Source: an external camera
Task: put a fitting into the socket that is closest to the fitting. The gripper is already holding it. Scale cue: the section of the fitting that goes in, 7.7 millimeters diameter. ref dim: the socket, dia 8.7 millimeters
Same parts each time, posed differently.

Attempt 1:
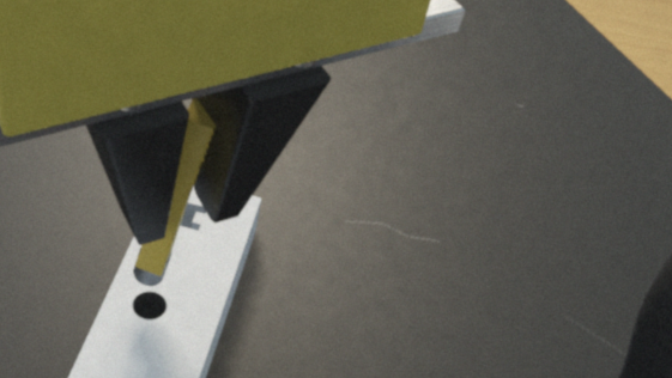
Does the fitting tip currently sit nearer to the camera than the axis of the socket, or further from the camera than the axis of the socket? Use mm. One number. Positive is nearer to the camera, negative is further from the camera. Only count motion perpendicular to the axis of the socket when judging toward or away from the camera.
-2
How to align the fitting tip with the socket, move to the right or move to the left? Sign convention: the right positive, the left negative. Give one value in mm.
1

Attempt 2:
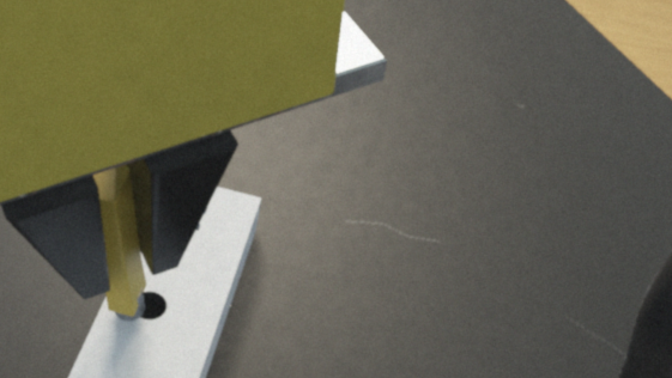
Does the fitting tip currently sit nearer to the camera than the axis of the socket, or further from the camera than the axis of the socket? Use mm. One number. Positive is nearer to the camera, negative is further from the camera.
2
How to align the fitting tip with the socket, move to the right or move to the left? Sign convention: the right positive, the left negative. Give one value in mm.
5
